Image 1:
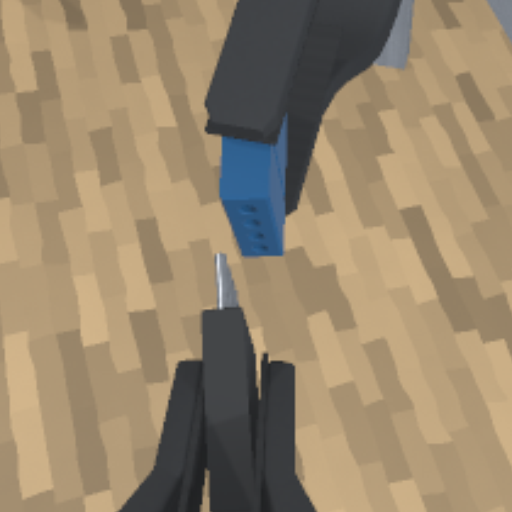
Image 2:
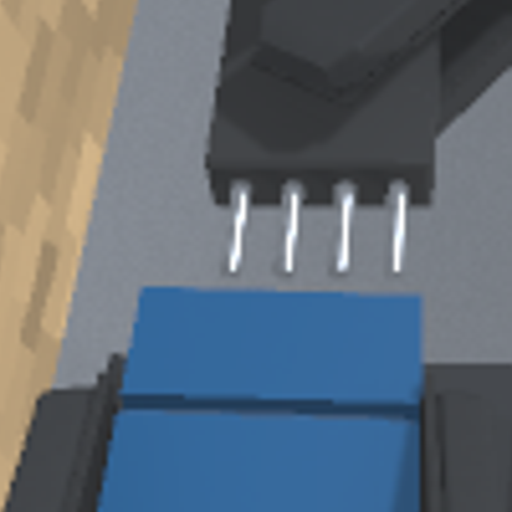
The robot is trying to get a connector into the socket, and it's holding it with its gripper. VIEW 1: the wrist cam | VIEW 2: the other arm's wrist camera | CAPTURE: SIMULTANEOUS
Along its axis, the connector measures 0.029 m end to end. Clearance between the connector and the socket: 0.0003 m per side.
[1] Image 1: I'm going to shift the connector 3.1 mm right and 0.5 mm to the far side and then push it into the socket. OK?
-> No. Swing the connector's rear end 6° left, pivoting on its leading end. Twist it 3° counterclockwise, as seen from its rear end. Then make that move, and guide it straight in.

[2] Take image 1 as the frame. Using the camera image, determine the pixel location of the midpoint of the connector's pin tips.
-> (226, 274)

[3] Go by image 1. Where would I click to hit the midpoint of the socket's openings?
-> (254, 230)

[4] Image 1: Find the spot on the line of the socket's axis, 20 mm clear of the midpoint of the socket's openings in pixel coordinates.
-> (248, 384)

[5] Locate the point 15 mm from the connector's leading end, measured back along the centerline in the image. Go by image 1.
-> (233, 393)

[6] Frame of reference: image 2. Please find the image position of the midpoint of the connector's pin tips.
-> (311, 275)

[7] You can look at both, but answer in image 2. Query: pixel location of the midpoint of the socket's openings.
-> (284, 319)

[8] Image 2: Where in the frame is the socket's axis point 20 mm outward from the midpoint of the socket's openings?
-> (307, 99)

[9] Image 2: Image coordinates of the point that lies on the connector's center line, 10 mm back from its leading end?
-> (323, 157)

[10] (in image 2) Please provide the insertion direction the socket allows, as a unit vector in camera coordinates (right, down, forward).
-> [-0.05, 0.77, -0.64]

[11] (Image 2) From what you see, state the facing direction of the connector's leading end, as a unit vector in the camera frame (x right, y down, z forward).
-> [-0.06, 0.83, -0.56]

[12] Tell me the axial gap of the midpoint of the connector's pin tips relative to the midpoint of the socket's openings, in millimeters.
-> 6.4

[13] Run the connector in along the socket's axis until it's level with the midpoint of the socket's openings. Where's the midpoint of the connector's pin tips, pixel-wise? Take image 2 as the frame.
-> (304, 352)

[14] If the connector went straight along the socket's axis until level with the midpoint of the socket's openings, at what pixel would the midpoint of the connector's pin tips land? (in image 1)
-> (229, 227)
